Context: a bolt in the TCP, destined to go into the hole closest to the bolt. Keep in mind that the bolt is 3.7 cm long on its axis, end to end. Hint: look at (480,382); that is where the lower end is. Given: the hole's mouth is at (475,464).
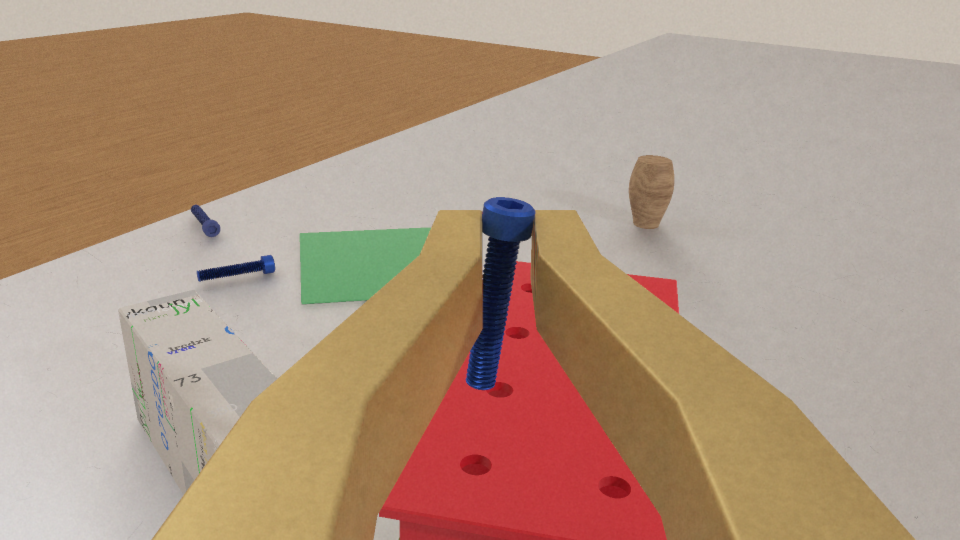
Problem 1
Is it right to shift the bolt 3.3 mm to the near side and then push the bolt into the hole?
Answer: No. That move goes the wrong way. Tilt the bolt's back end 6° left and 2° to the near side, pivoting on its lower end. Move the bolt 3.3 mm to the far side. Then guide it straight in.
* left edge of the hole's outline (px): (460,463)
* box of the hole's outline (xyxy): [460, 454, 491, 475]
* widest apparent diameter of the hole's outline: 32 px
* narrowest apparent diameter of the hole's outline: 21 px
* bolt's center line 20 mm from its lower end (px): (495,290)
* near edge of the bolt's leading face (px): (479,390)
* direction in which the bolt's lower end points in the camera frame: [-0.14, 0.91, 0.38]
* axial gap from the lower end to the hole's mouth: 22.7 mm
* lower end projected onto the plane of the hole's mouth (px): (475,474)
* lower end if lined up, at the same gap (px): (480,373)
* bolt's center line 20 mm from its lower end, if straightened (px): (484,291)
